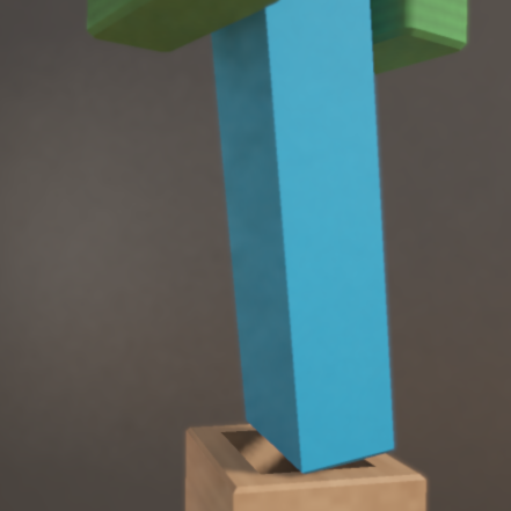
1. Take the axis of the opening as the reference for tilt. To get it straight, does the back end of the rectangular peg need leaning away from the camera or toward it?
Away from the camera
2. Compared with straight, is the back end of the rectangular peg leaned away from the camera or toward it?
Toward the camera
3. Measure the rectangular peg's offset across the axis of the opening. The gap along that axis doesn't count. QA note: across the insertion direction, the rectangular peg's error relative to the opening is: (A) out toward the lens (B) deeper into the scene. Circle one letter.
A
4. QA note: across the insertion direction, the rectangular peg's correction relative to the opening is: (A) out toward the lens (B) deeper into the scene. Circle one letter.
B
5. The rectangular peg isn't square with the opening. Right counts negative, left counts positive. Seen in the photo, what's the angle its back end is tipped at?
5°
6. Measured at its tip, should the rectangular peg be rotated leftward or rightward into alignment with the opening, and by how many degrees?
Leftward, 5°
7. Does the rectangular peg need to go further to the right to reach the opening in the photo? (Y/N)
N
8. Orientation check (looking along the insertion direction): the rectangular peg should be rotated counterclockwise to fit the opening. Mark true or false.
False
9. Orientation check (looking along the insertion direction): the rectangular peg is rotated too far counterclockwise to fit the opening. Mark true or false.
True
